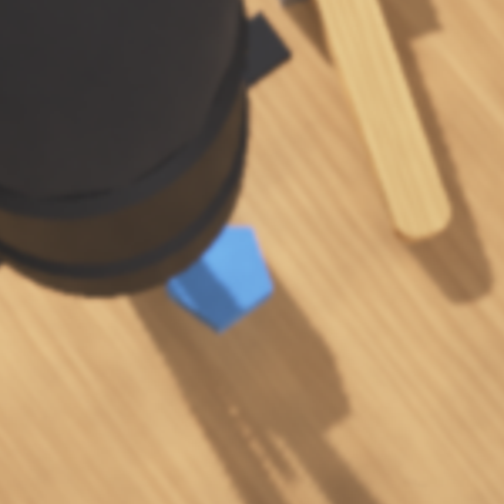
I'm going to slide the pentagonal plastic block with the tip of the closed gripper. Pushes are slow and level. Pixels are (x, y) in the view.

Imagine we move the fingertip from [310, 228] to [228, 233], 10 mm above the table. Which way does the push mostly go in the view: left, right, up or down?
left

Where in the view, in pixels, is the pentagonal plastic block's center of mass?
[219, 276]

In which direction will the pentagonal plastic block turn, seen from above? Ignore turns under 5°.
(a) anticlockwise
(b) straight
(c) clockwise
a
